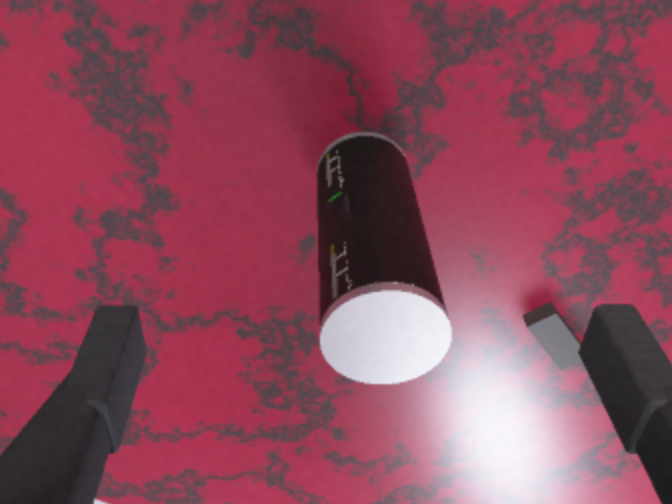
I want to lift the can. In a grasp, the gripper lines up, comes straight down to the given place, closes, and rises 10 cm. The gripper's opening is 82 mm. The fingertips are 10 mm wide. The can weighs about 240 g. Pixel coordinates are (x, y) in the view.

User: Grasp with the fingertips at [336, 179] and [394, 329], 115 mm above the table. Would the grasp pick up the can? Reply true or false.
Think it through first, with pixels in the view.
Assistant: Way in: a finger hits the can at [386, 365].
Answer: false
